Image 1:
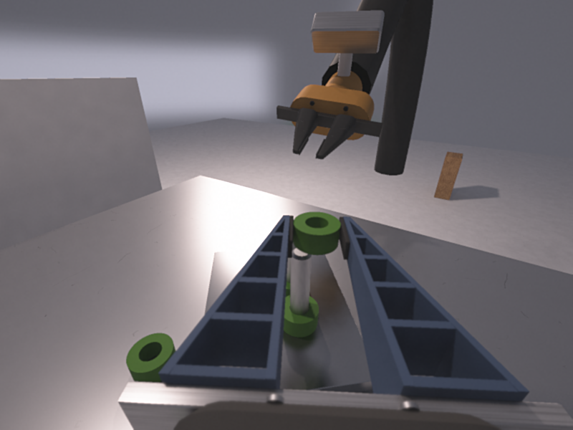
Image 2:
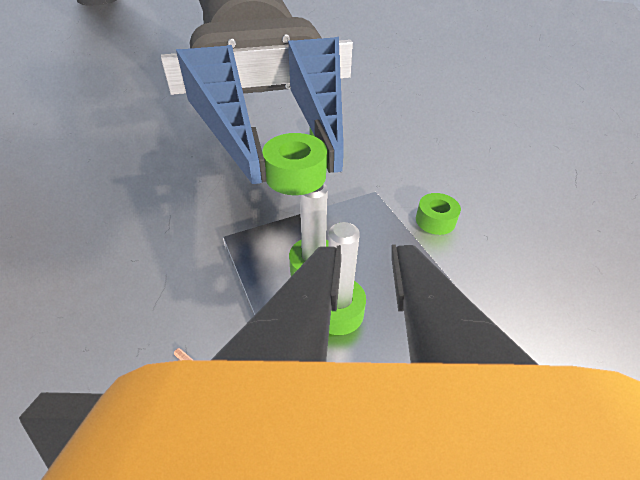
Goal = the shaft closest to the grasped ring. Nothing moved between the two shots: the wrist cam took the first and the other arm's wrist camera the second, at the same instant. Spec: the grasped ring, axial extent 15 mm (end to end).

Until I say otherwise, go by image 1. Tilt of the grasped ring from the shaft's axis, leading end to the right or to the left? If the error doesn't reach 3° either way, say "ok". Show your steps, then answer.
Leading end at (315, 242)
10 mm back along its center line: (316, 228)
If it were straight, that would be at (316, 228)
The difference has a component of 0.0 px to the right
At about 1.57 px/mm, that's 0.0 / 1.57 = 0.0 mm
Its upper end leans asin(0.0 / 10) = 0° that way
Answer: ok

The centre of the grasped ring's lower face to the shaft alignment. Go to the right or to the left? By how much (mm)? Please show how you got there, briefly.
Leading end at (315, 242), shaft at (301, 251)
Gap along the axis ≈ 7.8 mm
Pushed straight on, it lands at (314, 251)
Its miss has a component of 13.4 px to the right
Scale that way ≈ 1.5 px/mm
Offset = 13.4 / 1.5 = 8.9 mm
Answer: 8.9 mm left
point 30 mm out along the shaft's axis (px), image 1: (302, 211)
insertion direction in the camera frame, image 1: [0.00, 0.88, 0.47]
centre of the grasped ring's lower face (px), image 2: (295, 176)
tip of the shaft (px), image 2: (313, 186)
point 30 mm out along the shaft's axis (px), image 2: (313, 133)
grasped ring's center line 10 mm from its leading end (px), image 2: (295, 159)
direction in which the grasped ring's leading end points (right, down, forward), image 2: [-0.02, 0.68, 0.73]
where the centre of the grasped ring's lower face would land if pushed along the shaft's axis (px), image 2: (296, 188)
